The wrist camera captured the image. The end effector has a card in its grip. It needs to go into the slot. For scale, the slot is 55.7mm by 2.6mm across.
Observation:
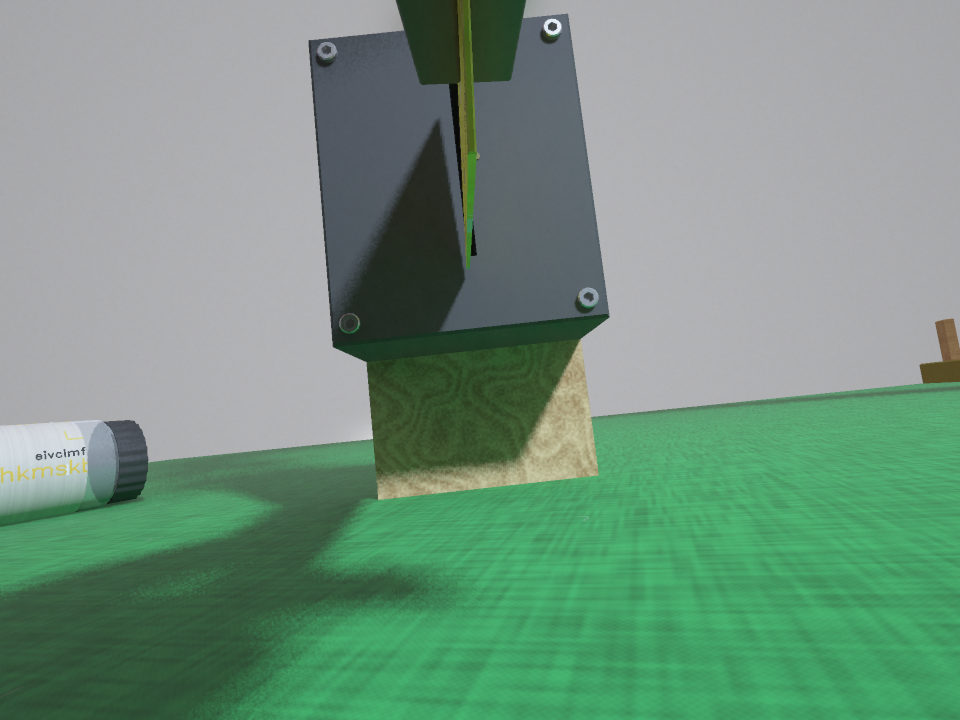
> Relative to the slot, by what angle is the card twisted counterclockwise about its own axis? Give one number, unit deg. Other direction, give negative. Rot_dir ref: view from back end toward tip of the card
-4
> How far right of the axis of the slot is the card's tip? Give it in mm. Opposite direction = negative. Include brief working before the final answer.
Tip at (463, 165), slot at (461, 158)
Gap along the axis ≈ 5.9 mm
Pushed straight in, it lands at (464, 176)
Its miss has a component of 1.1 px right
Scale that way ≈ 3.64 px/mm
Offset = 1.1 / 3.64 = 0.3 mm
Final answer: 0.3
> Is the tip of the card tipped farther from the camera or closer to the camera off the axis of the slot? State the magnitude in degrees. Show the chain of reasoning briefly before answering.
If it were straight, the card would be seen about 27° from end-on
It's seen about 18° from end-on
Its back end leans 27 - 18 = 9° closer to the camera, so its tip points farther from the camera
Final answer: 9° farther
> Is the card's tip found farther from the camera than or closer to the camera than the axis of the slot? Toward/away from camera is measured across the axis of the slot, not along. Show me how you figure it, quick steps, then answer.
Tip at (463, 165), slot at (461, 158)
Gap along the axis ≈ 5.9 mm
Pushed straight in, it lands at (464, 176)
Its miss has a component of 18.3 px closer to the camera
Scale that way ≈ 3.48 px/mm
Offset = 18.3 / 3.48 = 5.3 mm
Final answer: closer
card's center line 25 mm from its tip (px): (462, 127)
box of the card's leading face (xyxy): [456, 65, 469, 264]
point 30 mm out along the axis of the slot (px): (456, 89)
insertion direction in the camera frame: [0.00, 0.10, 0.99]
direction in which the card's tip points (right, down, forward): [-0.03, -0.04, 1.00]
